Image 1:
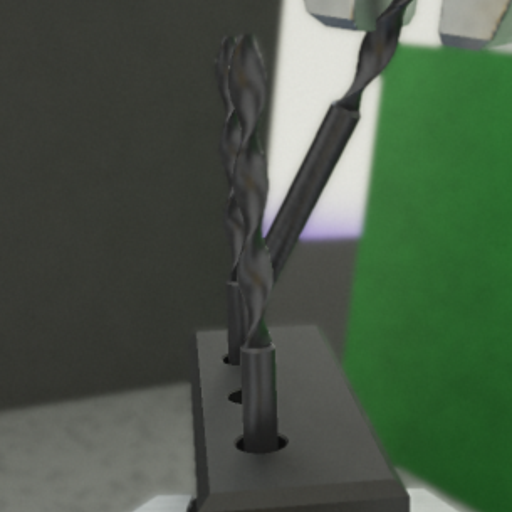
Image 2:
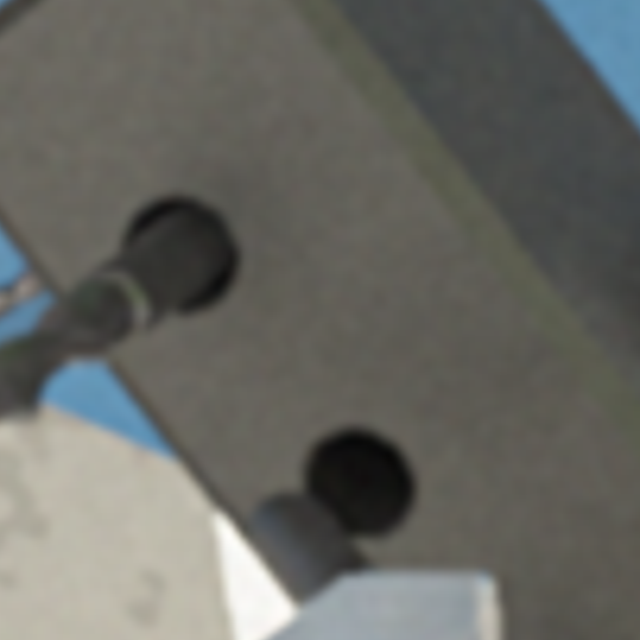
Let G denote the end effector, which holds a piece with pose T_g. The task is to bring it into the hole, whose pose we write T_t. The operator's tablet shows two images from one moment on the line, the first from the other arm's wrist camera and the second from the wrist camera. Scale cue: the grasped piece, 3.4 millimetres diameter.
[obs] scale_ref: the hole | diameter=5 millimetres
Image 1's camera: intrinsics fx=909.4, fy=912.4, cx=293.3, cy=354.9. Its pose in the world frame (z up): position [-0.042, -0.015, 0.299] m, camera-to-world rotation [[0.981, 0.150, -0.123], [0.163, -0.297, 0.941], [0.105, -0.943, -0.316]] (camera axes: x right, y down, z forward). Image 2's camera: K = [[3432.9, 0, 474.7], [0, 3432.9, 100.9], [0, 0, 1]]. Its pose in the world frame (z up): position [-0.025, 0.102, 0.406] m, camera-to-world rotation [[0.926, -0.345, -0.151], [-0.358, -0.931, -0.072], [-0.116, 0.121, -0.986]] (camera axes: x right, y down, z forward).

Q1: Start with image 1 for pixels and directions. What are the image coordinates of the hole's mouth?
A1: [250, 395]
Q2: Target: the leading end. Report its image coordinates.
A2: [255, 290]
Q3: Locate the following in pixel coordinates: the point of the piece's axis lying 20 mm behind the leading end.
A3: [336, 128]
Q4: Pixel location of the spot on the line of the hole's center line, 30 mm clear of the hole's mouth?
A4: [239, 114]
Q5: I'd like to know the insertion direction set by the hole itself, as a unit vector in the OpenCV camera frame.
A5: [0.02, 0.95, 0.33]
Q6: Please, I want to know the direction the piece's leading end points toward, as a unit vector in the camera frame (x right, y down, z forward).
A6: [-0.42, 0.75, 0.52]
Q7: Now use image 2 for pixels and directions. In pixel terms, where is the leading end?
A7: [283, 528]
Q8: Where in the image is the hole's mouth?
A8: [357, 485]
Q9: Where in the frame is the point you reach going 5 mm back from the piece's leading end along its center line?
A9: [315, 565]
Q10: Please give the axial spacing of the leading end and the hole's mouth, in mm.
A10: 11.4
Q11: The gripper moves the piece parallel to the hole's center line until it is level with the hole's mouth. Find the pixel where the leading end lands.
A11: [355, 446]
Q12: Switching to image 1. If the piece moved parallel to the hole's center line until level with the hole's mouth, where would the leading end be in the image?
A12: [258, 389]
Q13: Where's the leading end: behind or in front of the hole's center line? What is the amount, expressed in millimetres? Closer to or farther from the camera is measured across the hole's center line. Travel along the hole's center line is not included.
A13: 1.5 mm behind
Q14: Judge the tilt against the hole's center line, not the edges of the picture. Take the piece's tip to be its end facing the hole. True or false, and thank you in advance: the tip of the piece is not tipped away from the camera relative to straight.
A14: False
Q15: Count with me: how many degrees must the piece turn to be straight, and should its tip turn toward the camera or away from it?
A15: 17 degrees, toward the camera.
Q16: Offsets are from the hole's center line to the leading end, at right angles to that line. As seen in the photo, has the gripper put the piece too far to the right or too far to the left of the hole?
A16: It has put it too far to the right.
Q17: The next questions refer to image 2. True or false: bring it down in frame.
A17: True
